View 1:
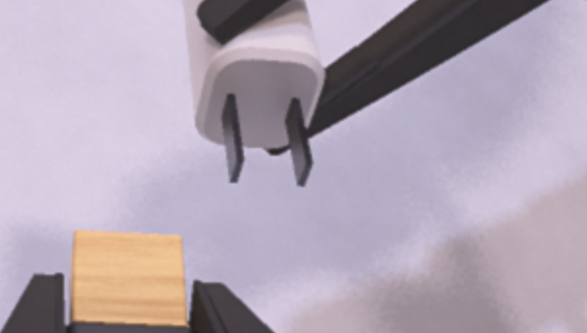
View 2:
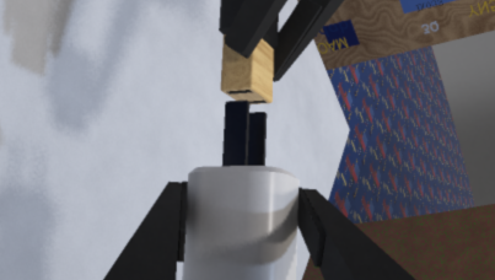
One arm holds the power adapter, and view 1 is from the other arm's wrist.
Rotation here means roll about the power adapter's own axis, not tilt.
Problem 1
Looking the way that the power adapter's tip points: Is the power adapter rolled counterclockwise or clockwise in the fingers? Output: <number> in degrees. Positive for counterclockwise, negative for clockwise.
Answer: 29

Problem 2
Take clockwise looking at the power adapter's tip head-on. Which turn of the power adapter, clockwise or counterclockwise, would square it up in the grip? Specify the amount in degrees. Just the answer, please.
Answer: counterclockwise, 29°
